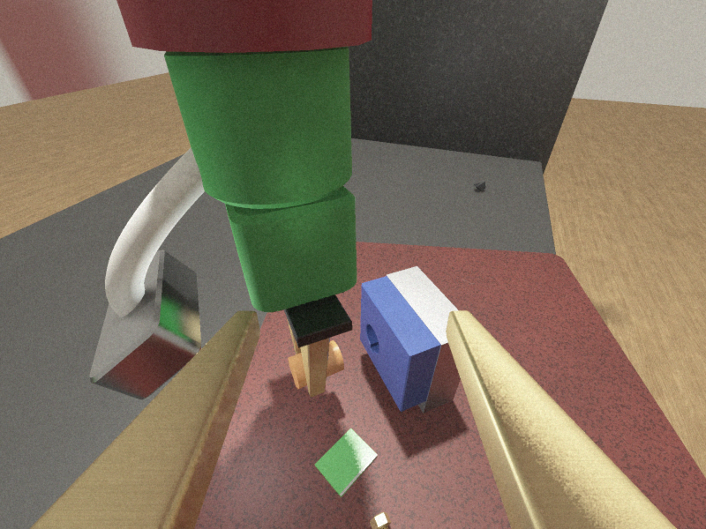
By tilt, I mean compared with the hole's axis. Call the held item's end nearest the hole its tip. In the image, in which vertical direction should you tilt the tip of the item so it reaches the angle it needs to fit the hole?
Down
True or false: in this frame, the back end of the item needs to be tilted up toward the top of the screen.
True
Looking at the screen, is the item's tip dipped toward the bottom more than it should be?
No
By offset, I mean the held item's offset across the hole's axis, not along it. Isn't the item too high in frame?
No
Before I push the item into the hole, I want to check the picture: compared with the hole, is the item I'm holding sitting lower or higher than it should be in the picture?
lower
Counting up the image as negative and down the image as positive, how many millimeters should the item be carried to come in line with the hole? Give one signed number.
-3 mm
